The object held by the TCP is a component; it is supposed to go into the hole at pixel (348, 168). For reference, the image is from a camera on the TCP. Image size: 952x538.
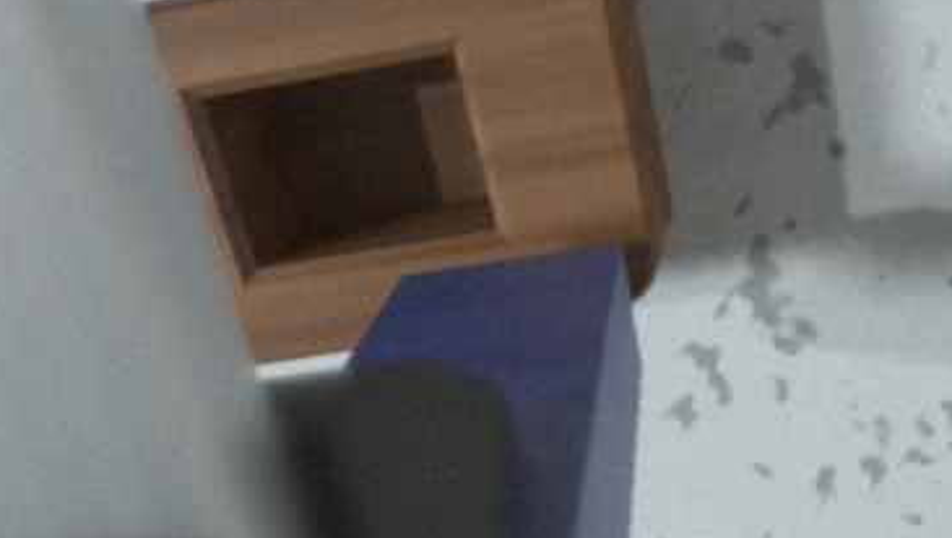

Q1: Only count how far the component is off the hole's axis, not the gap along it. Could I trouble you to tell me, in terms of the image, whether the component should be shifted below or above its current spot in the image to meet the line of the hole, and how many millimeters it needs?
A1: Above, 16 mm
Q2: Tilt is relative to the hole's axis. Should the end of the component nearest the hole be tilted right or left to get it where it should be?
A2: right
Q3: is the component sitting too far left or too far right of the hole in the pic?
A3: too far right
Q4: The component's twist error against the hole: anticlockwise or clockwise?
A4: The twist error is clockwise.
